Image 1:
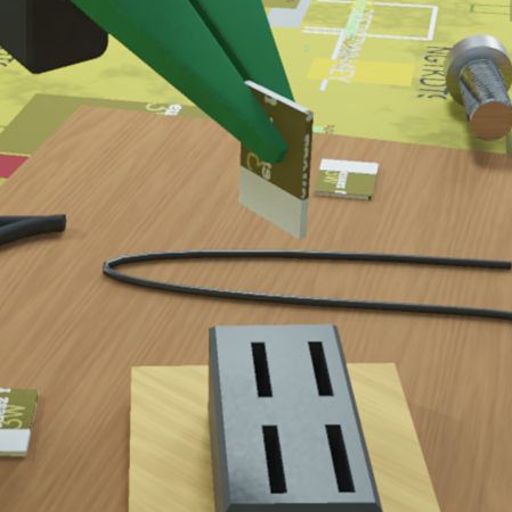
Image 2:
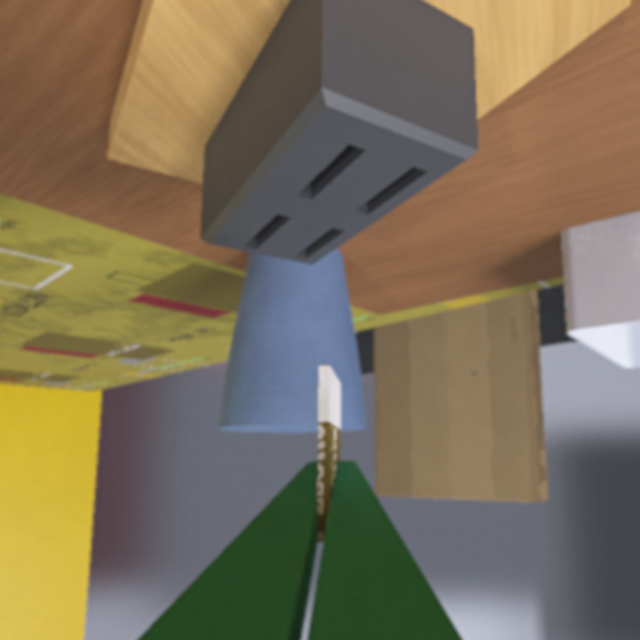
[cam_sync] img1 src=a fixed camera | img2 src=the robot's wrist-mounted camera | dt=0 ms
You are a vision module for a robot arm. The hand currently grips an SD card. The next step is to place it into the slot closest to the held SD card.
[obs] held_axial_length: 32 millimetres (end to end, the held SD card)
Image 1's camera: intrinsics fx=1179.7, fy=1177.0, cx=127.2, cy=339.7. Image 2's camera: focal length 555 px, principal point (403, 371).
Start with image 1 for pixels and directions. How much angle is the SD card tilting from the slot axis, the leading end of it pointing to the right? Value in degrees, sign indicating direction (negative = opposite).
0
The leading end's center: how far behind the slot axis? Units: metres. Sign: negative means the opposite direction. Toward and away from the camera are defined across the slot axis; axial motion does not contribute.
+0.0001
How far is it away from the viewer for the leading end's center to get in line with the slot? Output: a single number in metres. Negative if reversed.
-0.0001
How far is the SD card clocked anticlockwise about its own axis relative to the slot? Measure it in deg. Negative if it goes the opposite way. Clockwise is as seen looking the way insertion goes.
+33
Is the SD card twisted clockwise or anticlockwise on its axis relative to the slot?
Anticlockwise
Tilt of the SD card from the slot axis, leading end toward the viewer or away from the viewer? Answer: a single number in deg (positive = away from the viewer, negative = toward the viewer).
0
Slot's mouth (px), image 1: (261, 368)
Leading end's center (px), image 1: (271, 220)
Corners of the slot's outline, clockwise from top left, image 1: (250, 342), (264, 341), (273, 397), (257, 397)
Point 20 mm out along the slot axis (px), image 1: (264, 304)
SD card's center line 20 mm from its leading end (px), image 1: (274, 144)
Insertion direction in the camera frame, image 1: [0.03, 0.83, 0.55]
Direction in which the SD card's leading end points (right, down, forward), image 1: [0.03, 0.84, 0.55]
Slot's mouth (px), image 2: (328, 174)
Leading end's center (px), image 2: (330, 375)
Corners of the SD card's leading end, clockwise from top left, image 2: (318, 365), (330, 365), (340, 383), (331, 383)
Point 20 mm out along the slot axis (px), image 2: (327, 261)
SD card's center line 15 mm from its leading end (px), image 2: (330, 448)
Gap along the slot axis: 0.0444 m
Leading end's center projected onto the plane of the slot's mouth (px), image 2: (332, 175)
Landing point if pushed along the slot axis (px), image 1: (264, 368)
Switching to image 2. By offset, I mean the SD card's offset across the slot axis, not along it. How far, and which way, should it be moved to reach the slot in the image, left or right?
0.8 mm left
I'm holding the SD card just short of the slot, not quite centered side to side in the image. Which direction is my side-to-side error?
Rightward.
